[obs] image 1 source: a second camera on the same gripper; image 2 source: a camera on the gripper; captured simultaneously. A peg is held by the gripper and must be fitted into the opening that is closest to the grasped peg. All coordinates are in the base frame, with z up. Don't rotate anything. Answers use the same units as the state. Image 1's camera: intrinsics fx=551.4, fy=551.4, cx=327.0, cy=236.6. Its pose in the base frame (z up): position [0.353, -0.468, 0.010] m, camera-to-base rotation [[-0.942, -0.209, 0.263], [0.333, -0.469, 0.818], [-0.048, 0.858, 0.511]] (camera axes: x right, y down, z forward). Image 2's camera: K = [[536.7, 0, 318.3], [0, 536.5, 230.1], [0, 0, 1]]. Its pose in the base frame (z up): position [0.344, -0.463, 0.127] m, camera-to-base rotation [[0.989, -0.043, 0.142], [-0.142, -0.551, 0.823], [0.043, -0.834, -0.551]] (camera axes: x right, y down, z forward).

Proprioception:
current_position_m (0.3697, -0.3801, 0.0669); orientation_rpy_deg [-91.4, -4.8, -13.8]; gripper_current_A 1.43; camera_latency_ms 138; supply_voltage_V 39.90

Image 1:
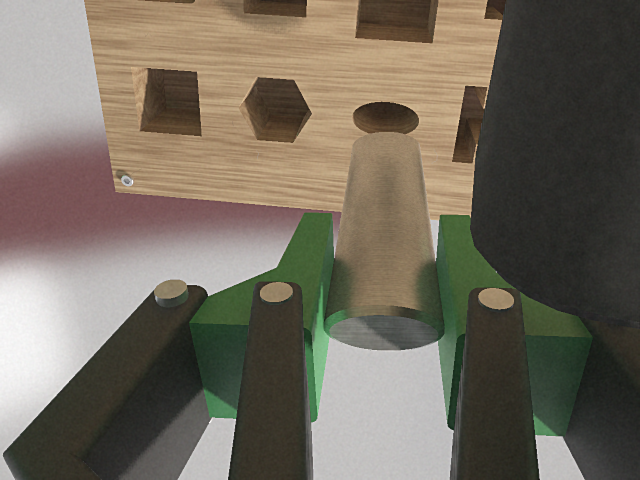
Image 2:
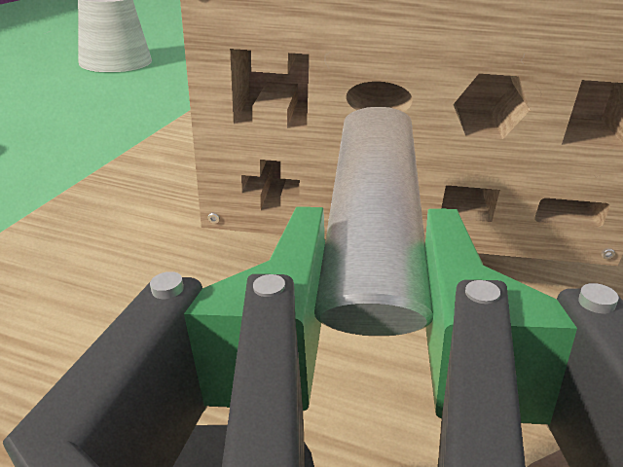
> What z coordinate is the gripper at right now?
0.0669 m
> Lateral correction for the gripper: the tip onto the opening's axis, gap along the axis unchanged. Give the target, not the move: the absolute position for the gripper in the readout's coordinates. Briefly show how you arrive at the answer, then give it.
Now at (0.3697, -0.3801, 0.0669)
Move by (0.0004, -0.0001, -0.0009)
x: 0.3697 + 0.0004 = 0.3701
y: -0.3801 - 0.0001 = -0.3802
z: 0.0669 - 0.0009 = 0.0660
So: (0.3701, -0.3802, 0.0660)
